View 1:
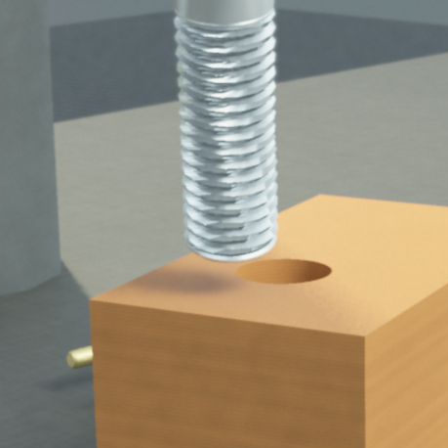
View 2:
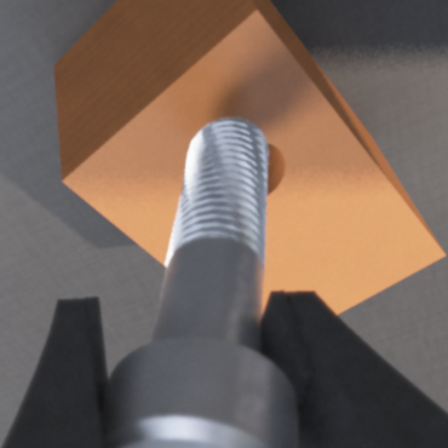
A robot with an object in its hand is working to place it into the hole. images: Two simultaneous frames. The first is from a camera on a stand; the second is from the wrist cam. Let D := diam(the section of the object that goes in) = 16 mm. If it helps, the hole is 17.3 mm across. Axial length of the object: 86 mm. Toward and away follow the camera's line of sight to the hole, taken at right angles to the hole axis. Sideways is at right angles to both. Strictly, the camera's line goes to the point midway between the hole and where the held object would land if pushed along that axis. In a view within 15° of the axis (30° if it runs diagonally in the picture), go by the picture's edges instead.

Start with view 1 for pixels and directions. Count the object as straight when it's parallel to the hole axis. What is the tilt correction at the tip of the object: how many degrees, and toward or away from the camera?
16° toward the camera
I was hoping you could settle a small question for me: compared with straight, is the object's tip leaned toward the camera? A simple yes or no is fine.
No
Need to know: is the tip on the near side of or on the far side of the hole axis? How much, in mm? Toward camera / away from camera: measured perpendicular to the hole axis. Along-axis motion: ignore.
11.1 mm to the near side
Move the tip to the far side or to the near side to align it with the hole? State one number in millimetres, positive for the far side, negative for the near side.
11.1
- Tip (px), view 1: [231, 241]
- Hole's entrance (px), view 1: [283, 271]
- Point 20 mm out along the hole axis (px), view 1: [281, 159]
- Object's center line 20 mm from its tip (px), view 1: [228, 135]
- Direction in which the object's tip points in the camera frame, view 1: [-0.01, 0.82, 0.57]
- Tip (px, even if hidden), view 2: [228, 151]
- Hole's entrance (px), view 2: [246, 175]
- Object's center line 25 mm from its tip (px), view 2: [220, 217]
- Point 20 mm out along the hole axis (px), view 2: [267, 231]
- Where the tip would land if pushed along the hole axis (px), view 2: [220, 129]
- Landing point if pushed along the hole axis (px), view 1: [232, 288]
